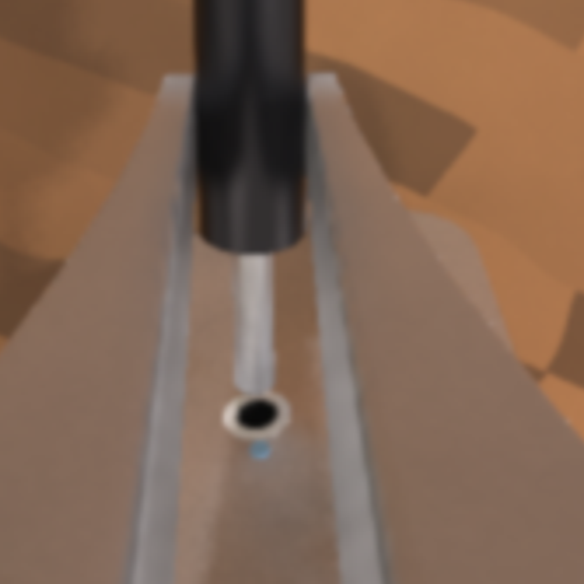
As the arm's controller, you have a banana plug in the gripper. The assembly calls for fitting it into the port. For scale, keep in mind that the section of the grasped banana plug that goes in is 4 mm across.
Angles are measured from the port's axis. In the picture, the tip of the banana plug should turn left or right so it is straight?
right
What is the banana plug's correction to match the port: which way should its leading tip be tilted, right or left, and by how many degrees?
Right, 7 degrees
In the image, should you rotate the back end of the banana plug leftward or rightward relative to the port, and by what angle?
Leftward, 7°
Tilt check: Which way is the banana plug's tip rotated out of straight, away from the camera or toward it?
The tip is rotated 6° toward the camera.
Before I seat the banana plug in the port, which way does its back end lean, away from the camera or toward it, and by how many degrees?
Away from the camera, by 6 degrees.
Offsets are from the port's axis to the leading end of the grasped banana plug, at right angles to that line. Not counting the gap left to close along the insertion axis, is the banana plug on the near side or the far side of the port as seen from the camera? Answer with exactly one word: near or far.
far
